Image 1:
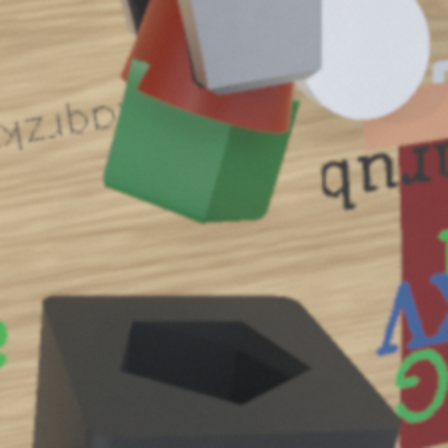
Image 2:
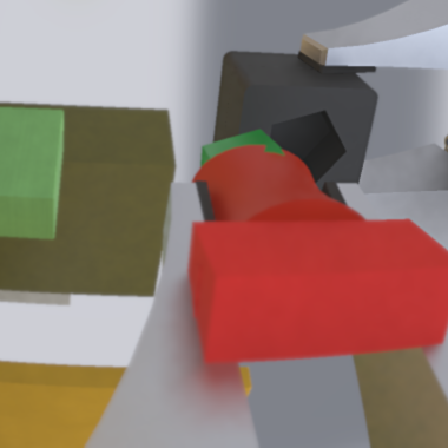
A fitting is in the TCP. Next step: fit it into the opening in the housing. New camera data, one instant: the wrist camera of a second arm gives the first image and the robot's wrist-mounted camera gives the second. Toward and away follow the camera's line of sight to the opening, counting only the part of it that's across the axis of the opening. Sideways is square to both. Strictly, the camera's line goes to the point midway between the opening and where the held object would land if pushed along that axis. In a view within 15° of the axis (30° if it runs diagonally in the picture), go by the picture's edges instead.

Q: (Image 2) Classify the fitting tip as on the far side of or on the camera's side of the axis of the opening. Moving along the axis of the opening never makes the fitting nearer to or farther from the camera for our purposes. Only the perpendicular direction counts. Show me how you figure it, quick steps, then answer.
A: Image 2: tip at (238, 174), opening at (303, 151)
Image 1: tip at (177, 195), opening at (209, 355)
Let g be the gap along the axis, d the offset away from image 2's camera, and s the offset to the right in image 2
s ≈ -15.0 mm
In image 2 it looks -3.6 mm out along the axis: 0.55 g + 0.83 d + 0.08 s = -3.6
In image 1 it looks 17.8 mm out along the axis: 0.91 g - 0.34 d - 0.24 s = 17.8
Solving: g = 11.6 mm, d = -10.6 mm
=> camera's side

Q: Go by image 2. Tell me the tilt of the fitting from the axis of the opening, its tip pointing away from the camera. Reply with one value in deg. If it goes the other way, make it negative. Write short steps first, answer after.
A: If it were straight, the fitting would be seen about 32° from end-on
It's seen about 23° from end-on
Its back end leans 32 - 23 = 9° towards the camera, so its tip points away from the camera
=> 9

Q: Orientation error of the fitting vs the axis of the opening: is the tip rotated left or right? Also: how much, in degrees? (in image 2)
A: left, 6 degrees

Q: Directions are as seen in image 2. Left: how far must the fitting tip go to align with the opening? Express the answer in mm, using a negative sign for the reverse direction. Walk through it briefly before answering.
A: Tip at (238, 174), opening at (303, 151)
Gap along the axis ≈ 11.6 mm
Pushed straight in, it lands at (227, 149)
Its miss has a component of 65.8 px left
Scale that way ≈ 4.37 px/mm
Offset = 65.8 / 4.37 = 15.1 mm
=> -15.1
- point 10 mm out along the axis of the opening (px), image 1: (221, 265)
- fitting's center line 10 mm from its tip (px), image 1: (200, 113)
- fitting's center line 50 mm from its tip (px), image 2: (323, 289)
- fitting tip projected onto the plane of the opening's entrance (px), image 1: (167, 288)
